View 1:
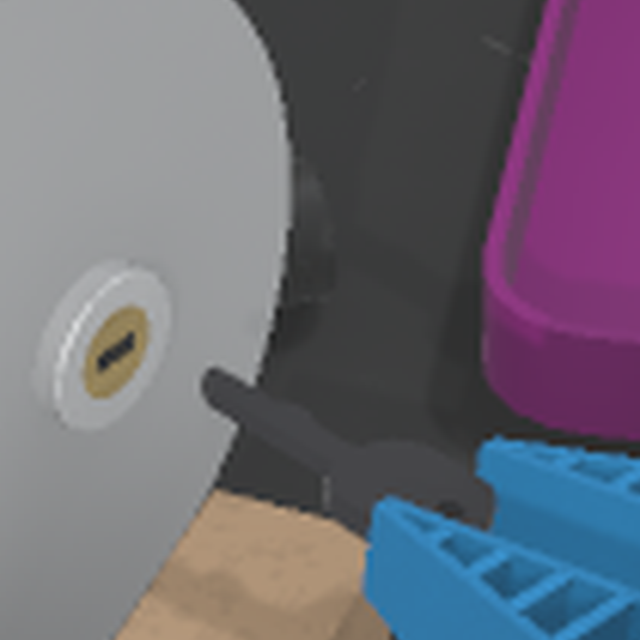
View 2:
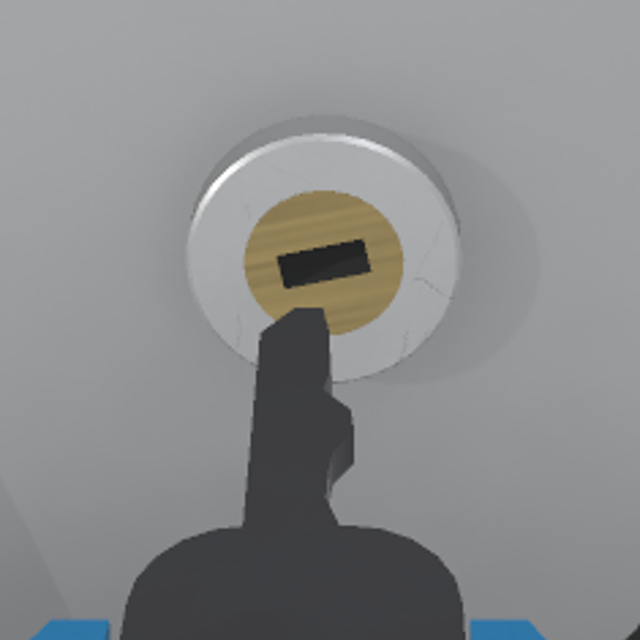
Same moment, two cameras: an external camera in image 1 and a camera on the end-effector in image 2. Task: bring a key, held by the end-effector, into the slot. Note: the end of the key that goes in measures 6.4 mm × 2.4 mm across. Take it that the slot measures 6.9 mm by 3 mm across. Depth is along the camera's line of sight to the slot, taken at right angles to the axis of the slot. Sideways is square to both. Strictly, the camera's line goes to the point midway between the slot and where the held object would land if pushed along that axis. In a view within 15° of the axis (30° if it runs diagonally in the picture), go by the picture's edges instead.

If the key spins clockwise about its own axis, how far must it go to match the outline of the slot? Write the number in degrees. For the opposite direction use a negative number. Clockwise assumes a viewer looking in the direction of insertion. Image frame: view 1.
-12

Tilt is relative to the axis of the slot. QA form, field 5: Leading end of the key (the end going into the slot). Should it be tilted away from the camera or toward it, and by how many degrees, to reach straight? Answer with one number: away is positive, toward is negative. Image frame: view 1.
3°

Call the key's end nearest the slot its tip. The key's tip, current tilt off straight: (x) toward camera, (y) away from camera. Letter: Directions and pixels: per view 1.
x

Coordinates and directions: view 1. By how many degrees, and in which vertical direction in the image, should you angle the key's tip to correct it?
4° down

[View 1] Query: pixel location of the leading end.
(207, 377)

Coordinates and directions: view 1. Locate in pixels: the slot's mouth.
(116, 352)

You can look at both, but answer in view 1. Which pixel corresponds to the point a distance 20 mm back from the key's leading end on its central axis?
(334, 454)

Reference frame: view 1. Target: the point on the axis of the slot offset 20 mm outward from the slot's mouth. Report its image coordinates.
(240, 415)

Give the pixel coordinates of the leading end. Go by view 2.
(309, 322)

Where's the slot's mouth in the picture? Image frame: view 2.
(323, 263)

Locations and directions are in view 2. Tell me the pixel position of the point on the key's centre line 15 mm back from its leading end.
(302, 463)

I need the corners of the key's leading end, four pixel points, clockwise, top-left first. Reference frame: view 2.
(294, 307), (322, 307), (323, 337), (295, 337)

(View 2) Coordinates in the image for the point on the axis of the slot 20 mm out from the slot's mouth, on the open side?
(316, 404)

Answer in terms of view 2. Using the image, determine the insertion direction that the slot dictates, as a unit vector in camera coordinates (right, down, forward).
[0.00, -0.26, 0.96]

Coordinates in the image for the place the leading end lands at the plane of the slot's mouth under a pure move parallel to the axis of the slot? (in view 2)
(315, 226)

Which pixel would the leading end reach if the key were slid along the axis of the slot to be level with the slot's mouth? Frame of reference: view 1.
(115, 331)
